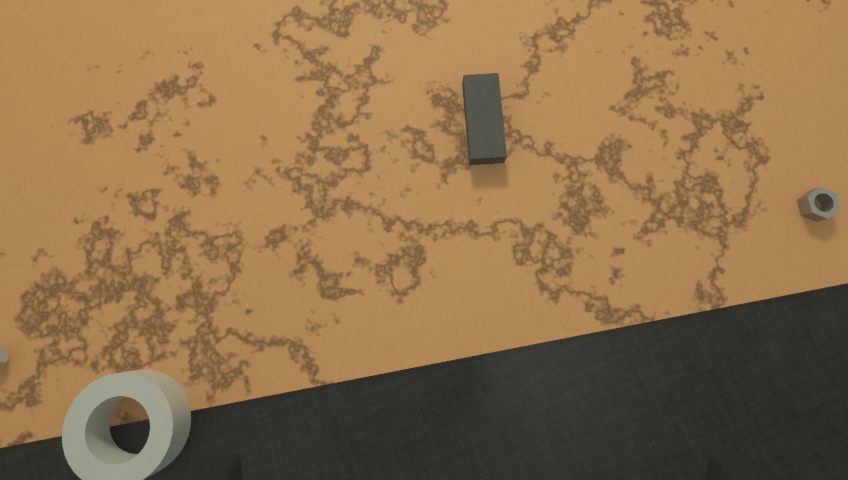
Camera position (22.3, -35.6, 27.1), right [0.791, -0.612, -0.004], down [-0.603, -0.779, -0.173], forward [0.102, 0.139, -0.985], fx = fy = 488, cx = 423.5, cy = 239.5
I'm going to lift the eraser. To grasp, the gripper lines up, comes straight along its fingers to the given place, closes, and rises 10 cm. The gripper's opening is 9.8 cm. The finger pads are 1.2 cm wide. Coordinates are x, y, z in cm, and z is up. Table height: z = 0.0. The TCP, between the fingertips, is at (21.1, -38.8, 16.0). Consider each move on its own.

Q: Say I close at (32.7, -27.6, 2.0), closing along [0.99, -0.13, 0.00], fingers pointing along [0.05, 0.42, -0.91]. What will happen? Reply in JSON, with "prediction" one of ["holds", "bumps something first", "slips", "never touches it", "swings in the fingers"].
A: {"prediction": "never touches it"}

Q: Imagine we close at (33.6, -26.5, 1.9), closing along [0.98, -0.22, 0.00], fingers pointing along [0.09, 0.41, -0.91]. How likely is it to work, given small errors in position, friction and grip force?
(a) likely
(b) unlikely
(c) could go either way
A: b

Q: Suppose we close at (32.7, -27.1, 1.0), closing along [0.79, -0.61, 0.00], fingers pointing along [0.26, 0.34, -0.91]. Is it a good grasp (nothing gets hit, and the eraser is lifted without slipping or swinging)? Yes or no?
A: Yes
